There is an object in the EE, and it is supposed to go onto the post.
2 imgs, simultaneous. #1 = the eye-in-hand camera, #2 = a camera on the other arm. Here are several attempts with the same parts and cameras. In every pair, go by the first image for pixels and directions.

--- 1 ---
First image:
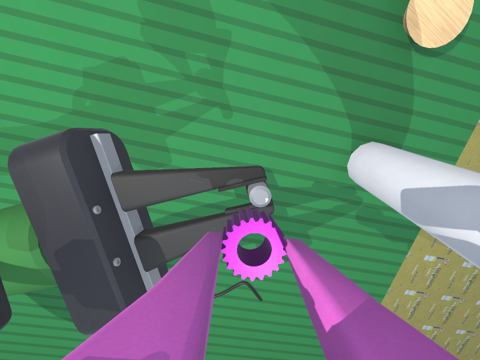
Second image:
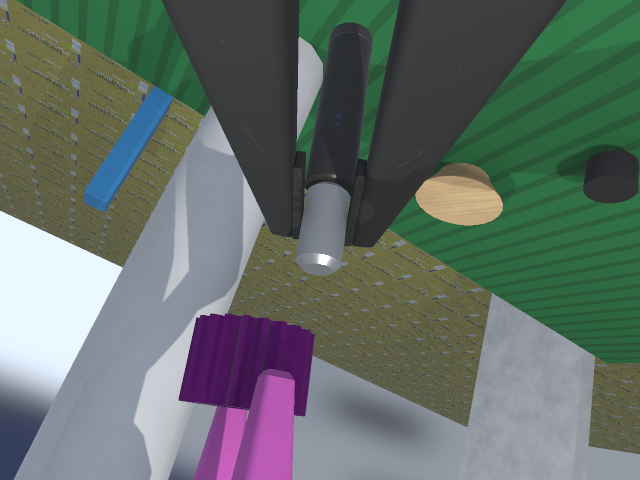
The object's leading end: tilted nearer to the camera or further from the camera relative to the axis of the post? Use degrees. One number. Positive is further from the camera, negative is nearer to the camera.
1

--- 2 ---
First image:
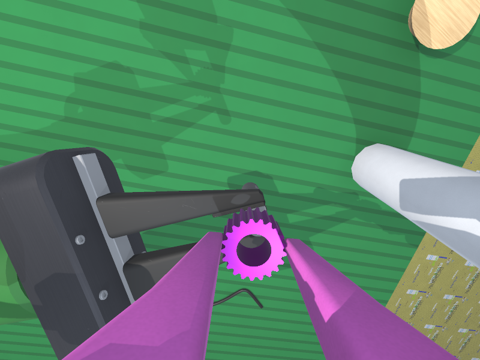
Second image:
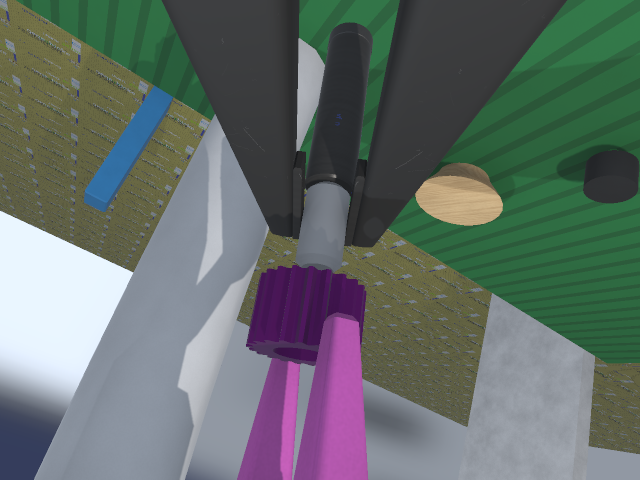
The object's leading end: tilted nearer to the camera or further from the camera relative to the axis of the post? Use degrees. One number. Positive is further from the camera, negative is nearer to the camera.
0

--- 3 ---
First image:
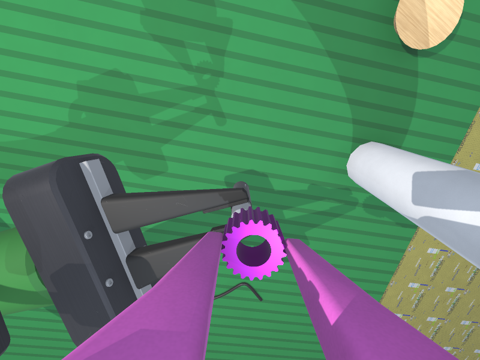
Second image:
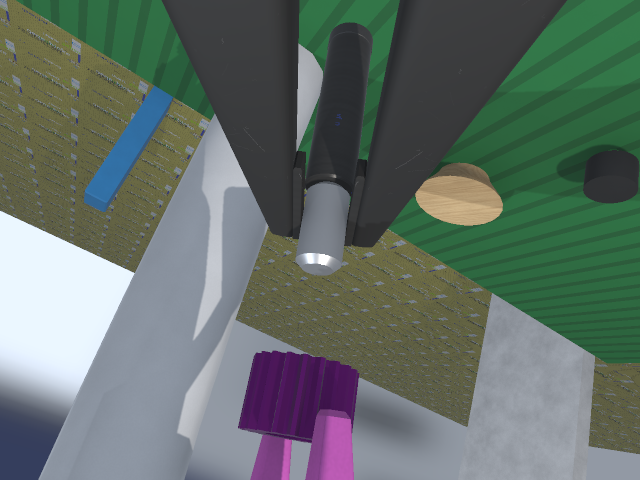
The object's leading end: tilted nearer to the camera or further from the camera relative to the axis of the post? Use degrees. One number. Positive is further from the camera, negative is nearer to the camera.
-2
